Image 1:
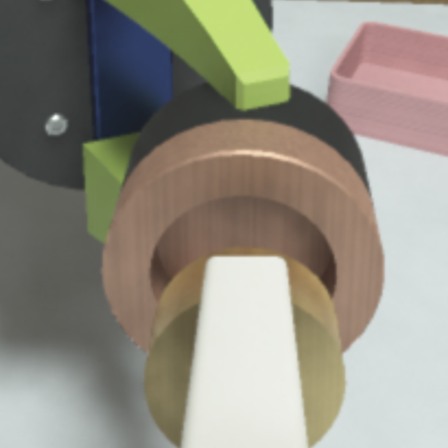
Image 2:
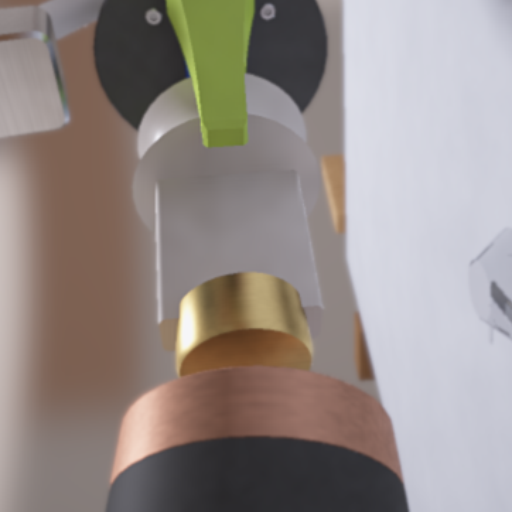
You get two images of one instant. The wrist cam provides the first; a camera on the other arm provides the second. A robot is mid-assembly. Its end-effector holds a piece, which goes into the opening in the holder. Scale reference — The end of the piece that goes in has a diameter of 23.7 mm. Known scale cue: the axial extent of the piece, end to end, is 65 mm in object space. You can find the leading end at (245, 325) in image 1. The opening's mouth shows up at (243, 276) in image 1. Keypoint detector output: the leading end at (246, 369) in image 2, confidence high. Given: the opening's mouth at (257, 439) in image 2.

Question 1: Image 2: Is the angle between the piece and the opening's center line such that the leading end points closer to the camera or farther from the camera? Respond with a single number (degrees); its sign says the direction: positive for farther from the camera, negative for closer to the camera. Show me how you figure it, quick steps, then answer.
Leading end at (246, 369)
50 mm back along its center line: (227, 183)
If it were straight, that would be at (249, 179)
The difference has a component of 2.7 px farther from the camera
At about 3.17 px/mm, that's 2.7 / 3.17 = 0.9 mm
Its back end leans asin(0.9 / 50) = 1° that way, so its leading end points closer to the camera
Final answer: -1
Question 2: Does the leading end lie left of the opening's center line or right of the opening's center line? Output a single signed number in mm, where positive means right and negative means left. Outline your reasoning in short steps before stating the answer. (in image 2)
Leading end at (246, 369), opening at (257, 439)
Gap along the axis ≈ 12.0 mm
Pushed straight in, it lands at (245, 440)
Its miss has a component of 12.4 px left
Scale that way ≈ 6.57 px/mm
Offset = 12.4 / 6.57 = 1.9 mm
Final answer: -1.9
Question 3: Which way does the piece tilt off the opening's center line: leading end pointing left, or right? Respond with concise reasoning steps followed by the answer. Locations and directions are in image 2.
Leading end at (246, 369)
50 mm back along its center line: (227, 183)
If it were straight, that would be at (249, 179)
The difference has a component of 22.5 px left
At about 4.14 px/mm, that's 22.5 / 4.14 = 5.4 mm
Its back end leans asin(5.4 / 50) = 6° that way, so its leading end points right
Final answer: right
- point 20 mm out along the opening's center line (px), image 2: (257, 326)
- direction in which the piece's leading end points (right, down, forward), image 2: [0.11, 0.61, -0.79]
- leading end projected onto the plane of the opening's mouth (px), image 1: (247, 265)
